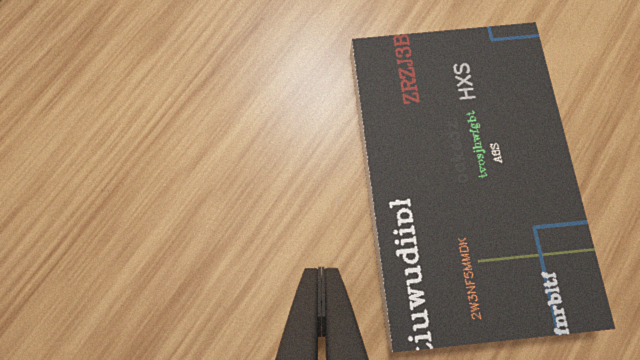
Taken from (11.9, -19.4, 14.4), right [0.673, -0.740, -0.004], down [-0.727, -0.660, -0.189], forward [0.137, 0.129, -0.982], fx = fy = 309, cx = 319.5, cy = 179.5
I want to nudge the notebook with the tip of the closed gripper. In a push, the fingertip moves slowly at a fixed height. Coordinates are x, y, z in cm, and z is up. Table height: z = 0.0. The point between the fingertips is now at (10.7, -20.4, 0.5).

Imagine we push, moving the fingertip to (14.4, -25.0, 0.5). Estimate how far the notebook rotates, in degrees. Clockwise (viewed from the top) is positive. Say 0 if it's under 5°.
-22
